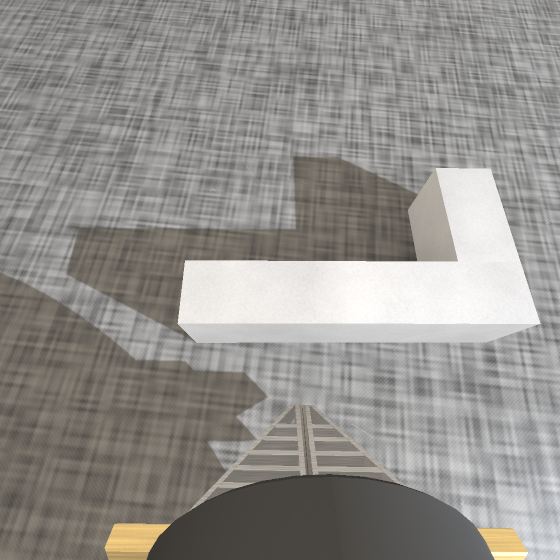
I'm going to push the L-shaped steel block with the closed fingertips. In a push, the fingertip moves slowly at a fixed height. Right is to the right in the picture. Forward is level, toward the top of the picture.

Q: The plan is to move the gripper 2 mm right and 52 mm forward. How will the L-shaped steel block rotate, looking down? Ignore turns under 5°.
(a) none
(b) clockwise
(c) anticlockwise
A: b

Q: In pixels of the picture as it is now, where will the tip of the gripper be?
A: (303, 289)

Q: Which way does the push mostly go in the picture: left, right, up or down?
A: up
